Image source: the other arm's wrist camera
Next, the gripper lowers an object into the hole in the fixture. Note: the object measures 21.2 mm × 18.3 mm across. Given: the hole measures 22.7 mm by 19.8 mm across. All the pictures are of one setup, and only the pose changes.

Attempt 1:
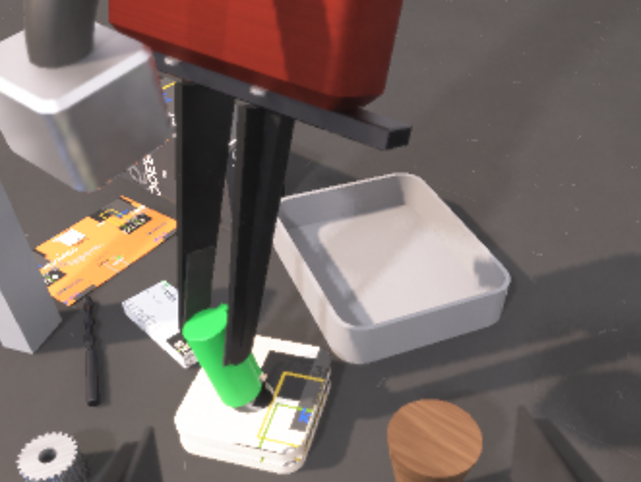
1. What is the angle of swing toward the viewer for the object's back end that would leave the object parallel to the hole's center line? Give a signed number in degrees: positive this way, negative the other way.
6
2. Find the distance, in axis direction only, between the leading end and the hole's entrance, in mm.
2.6 mm

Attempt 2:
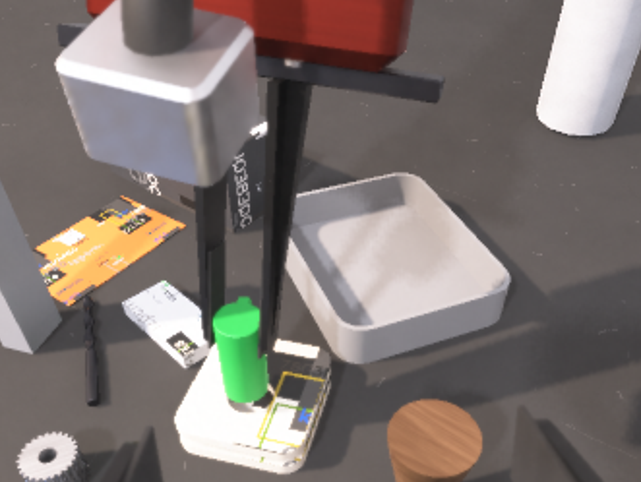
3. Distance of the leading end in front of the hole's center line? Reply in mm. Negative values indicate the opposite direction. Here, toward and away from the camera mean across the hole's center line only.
2.8
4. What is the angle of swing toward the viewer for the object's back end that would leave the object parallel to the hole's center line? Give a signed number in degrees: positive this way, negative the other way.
-1
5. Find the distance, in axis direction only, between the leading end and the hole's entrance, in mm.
9.0 mm

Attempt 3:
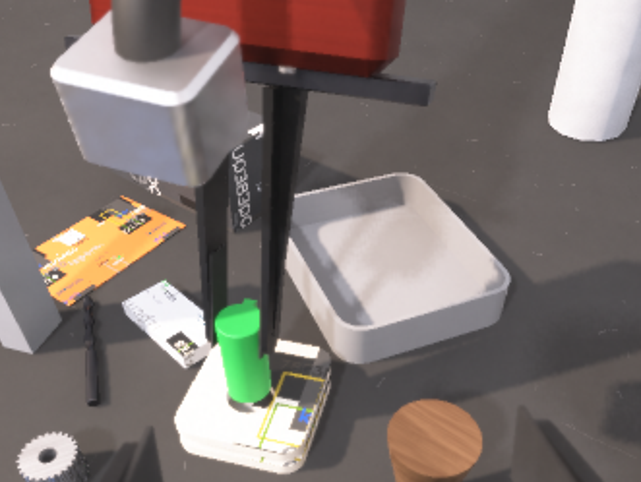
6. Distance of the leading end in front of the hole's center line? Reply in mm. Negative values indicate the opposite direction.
0.0
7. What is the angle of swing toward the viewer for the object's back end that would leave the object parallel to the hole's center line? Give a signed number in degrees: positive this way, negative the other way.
0
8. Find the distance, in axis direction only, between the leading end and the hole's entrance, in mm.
5.1 mm

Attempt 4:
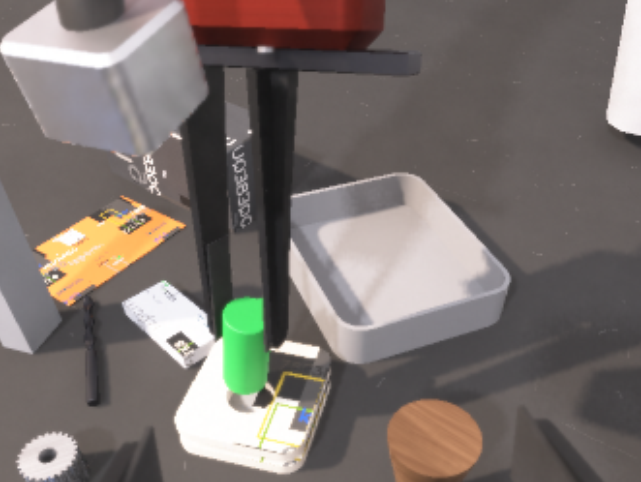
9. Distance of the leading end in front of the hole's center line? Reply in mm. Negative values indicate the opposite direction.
-2.5
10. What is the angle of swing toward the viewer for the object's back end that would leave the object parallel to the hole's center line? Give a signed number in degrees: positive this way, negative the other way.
-5
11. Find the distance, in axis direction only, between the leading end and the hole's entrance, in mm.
8.5 mm
